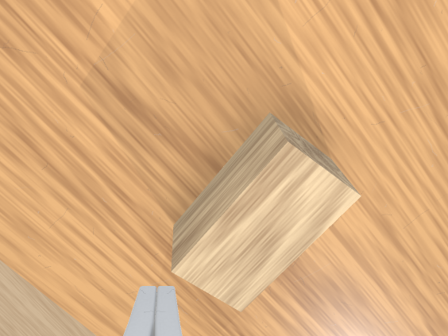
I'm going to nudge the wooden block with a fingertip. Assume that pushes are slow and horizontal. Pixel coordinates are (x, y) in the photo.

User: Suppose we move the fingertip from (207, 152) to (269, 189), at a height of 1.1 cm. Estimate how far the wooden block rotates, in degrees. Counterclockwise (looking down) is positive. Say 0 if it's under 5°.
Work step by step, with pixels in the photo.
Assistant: In the photo, it goes mostly right.
The center of mass is at (255, 212). Projected to the push's height, it's at (251, 200).
The push's line passes above the center of mass.
Pushing right, above the center of mass, turns it clockwise.
Answer: -36
